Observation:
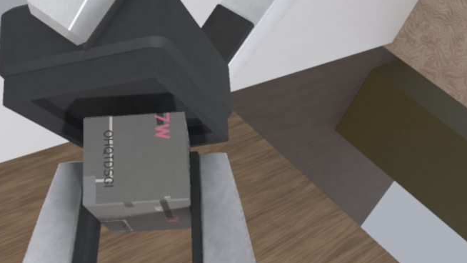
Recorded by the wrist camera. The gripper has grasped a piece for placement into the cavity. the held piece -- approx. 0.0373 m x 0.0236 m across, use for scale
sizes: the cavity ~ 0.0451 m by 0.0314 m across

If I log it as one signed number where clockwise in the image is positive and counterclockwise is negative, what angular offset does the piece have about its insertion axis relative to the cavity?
17°

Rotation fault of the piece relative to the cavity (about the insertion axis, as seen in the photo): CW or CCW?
CW

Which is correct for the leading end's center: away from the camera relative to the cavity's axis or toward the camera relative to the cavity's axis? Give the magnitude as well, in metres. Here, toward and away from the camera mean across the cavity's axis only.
away, 0.0054 m

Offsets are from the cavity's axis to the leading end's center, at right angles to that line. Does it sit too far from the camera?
Yes.

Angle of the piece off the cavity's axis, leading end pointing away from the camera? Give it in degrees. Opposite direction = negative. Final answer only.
0

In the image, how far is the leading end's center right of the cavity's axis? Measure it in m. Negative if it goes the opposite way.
0.0039

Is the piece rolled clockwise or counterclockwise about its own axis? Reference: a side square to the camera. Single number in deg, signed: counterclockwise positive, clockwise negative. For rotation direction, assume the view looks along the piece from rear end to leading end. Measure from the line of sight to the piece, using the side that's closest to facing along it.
6

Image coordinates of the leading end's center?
(143, 138)

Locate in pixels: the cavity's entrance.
(127, 124)

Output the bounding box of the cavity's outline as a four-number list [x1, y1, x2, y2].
[23, 82, 213, 155]

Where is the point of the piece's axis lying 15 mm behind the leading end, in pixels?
(145, 194)

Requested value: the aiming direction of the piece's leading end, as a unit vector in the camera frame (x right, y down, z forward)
[-0.06, -0.94, 0.35]

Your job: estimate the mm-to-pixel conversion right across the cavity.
4.0

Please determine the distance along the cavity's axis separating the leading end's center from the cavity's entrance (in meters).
0.0020 m

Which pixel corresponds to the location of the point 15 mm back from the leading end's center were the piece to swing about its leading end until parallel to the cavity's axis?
(144, 194)
